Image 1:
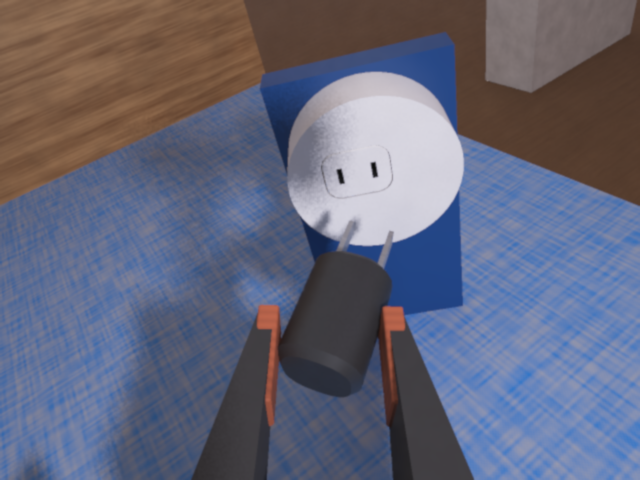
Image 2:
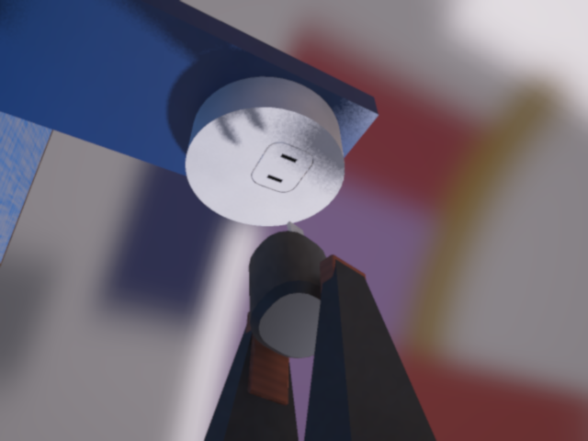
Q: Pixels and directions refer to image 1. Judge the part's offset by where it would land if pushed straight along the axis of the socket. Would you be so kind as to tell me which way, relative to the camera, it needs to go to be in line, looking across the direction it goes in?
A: Away from the camera
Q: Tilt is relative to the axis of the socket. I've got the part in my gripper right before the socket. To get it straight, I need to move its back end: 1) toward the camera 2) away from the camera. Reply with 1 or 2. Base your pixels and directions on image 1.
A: 1
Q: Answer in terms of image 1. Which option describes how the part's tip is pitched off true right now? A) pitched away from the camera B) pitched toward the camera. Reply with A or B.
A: B
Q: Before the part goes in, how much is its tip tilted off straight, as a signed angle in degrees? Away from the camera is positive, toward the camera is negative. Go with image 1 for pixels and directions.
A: -8°
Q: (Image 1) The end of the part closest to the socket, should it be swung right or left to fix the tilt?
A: It should be swung left.
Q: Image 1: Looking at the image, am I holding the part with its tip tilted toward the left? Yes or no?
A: No
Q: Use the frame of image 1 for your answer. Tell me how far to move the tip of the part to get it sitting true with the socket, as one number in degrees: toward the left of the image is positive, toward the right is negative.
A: 23°
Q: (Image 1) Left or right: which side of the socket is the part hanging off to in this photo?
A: right
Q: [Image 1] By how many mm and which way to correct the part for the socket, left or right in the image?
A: 1 mm left
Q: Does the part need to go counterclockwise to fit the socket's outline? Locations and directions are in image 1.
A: Yes
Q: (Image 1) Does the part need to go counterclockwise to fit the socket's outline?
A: Yes
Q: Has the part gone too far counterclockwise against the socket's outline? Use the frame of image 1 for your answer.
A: No
